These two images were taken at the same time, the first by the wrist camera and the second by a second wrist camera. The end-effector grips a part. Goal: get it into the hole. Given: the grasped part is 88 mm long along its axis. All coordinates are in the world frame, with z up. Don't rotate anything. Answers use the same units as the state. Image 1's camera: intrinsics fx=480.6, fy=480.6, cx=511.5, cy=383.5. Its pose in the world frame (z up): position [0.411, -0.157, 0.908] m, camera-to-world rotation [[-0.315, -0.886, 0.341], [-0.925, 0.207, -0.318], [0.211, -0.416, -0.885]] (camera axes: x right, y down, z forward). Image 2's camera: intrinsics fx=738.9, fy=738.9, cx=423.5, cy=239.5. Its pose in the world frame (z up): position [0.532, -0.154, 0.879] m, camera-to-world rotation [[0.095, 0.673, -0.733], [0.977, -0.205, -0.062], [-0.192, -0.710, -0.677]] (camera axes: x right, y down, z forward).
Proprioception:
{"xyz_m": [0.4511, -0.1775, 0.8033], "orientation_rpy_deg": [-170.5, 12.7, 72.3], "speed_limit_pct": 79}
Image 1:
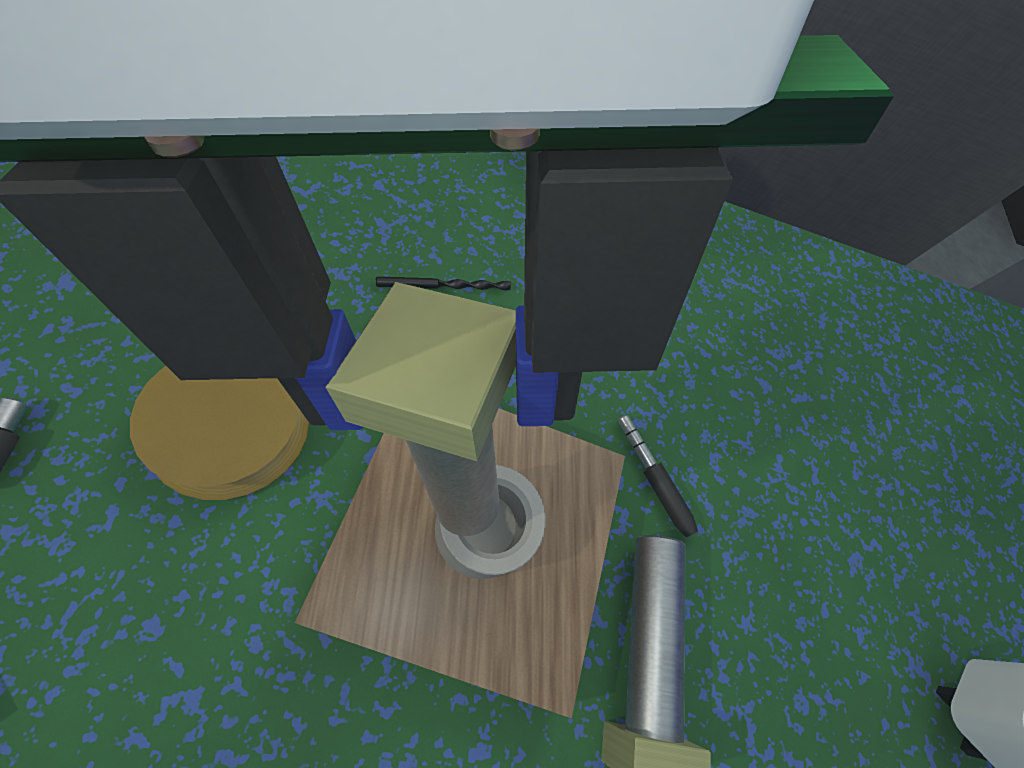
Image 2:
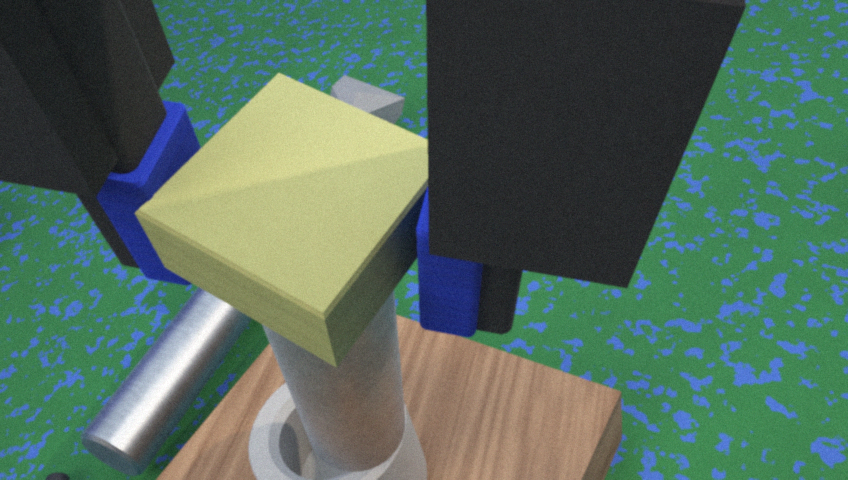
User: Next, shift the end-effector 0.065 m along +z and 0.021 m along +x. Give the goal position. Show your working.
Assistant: Now at [0.4511, -0.1775, 0.8033]
Move by [0.0210, 0.0000, 0.0650]
x: 0.4511 + 0.0210 = 0.4721
y: -0.1775 + 0.0000 = -0.1775
z: 0.8033 + 0.0650 = 0.8683
Answer: [0.4721, -0.1775, 0.8683]
